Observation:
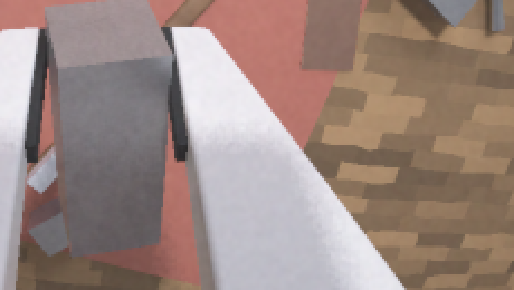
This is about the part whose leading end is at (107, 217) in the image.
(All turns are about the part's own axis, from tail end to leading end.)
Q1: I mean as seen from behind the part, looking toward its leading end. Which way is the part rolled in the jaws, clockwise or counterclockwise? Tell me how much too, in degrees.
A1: Counterclockwise, 10 degrees

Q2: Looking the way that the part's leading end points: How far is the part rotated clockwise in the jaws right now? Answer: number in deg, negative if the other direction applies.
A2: -10

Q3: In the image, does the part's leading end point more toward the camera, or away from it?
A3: Away
